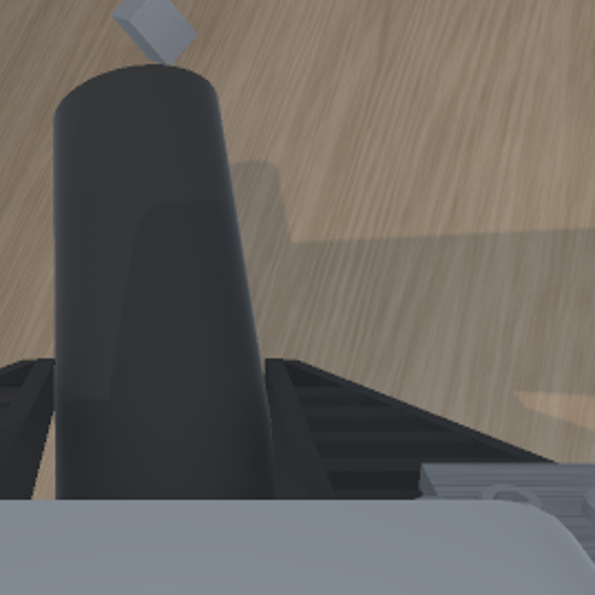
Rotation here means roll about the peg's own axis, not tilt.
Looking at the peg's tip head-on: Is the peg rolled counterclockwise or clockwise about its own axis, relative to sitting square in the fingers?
Clockwise
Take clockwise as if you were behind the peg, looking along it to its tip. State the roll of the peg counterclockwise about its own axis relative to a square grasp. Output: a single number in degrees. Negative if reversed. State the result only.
13
